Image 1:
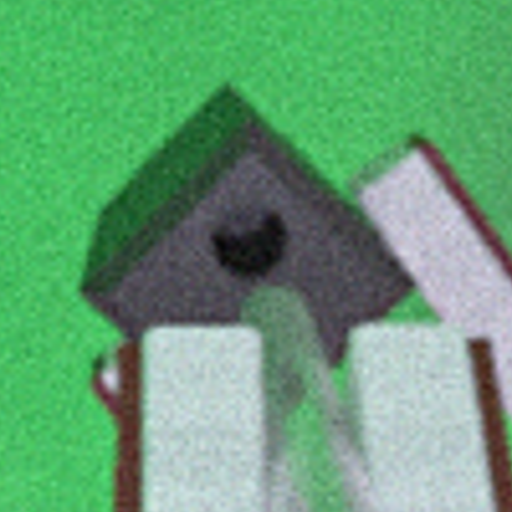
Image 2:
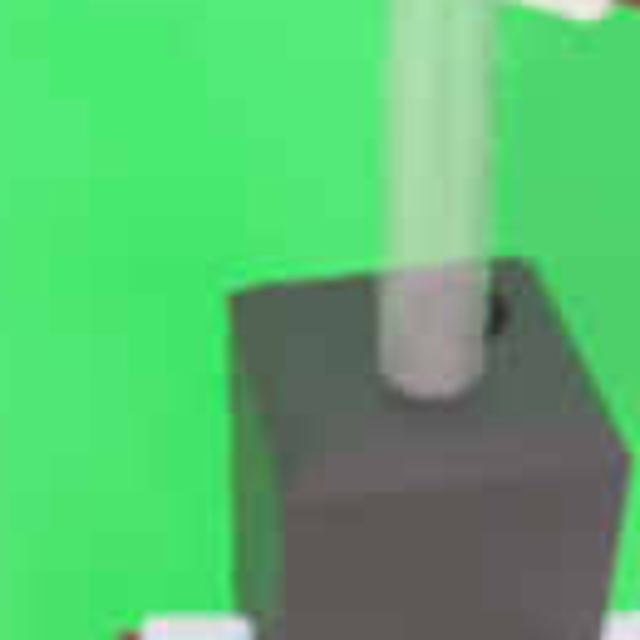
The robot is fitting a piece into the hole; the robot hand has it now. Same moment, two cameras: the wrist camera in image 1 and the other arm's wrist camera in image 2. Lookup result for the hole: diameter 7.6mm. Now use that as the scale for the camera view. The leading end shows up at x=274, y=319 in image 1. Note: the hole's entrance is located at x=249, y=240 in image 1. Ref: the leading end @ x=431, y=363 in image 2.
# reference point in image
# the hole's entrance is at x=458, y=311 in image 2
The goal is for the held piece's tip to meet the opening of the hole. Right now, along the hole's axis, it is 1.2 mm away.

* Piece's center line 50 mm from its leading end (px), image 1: x=315, y=474
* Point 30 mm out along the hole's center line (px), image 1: x=266, y=293
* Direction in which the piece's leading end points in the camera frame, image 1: [0.01, -0.02, 1.00]
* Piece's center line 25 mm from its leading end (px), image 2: x=442, y=44
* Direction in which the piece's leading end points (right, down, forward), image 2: [0.02, 0.79, 0.61]
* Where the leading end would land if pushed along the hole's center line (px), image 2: x=430, y=377
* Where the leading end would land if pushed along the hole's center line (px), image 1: x=273, y=317

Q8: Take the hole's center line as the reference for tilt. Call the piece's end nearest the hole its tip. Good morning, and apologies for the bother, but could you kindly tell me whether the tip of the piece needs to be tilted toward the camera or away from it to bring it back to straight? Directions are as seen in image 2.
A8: Toward

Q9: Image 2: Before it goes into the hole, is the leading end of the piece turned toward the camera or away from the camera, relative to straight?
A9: away

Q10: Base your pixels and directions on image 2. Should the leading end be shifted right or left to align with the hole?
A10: Right

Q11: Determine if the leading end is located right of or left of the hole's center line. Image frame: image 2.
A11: Left

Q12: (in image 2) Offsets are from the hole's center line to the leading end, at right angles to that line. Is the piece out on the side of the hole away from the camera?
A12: No

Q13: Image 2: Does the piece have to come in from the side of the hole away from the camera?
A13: No
